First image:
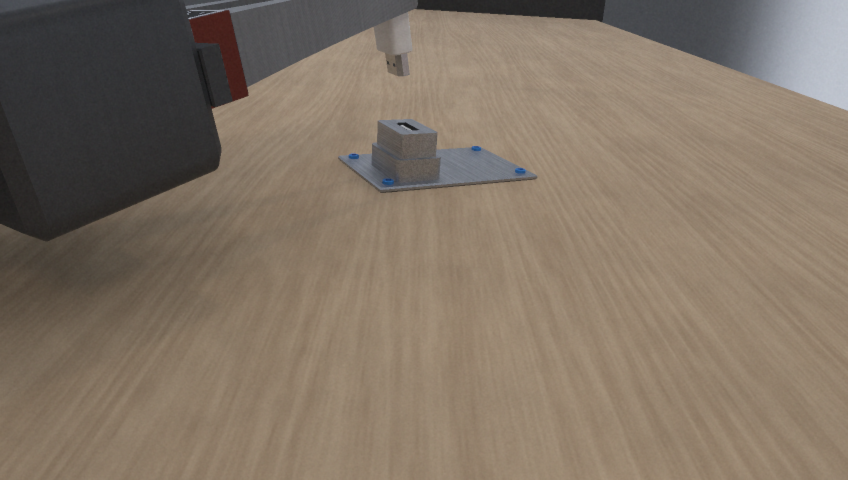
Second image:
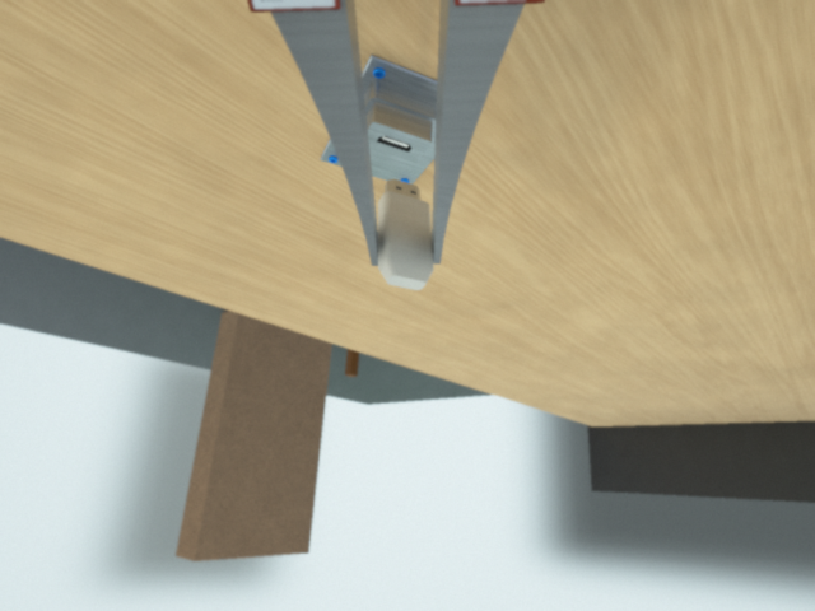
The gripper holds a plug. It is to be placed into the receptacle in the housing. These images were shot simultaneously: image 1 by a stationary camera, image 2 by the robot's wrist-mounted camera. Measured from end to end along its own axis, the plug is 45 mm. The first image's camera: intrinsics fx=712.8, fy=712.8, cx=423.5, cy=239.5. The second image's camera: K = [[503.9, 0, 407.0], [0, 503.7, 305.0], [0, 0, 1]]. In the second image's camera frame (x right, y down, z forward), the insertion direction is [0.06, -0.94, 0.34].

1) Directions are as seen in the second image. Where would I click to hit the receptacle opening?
[395, 143]
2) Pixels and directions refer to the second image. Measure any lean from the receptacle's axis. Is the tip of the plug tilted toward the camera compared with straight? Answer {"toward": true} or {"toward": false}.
{"toward": false}
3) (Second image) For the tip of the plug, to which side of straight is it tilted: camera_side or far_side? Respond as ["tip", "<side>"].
["tip", "far_side"]
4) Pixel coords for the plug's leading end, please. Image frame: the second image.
[403, 185]
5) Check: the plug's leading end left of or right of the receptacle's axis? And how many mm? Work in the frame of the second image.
4.5 mm right
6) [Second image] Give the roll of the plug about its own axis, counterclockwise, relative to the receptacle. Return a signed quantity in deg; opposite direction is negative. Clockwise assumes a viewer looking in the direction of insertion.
0.2
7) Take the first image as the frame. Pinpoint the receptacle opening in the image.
[406, 126]
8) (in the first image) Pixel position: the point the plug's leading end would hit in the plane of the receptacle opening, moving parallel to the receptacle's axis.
[395, 124]
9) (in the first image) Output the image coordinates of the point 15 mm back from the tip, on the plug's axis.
[392, 35]
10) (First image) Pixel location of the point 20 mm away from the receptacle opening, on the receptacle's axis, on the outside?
[409, 77]
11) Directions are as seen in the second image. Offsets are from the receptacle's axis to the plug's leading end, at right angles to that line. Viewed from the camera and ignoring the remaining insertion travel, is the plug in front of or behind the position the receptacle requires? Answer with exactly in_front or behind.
in_front
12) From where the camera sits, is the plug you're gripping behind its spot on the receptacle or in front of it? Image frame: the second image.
In front
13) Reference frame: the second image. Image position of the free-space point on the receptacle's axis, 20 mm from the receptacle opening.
[392, 185]
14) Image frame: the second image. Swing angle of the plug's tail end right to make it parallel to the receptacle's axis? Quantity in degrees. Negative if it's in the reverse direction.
-4.2
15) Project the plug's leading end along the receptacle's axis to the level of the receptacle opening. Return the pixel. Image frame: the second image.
[406, 141]
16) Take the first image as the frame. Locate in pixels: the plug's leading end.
[397, 73]
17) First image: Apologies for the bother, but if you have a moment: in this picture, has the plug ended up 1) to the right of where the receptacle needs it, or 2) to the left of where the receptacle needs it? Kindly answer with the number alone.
2
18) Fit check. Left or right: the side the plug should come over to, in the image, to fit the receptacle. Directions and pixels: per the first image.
Right
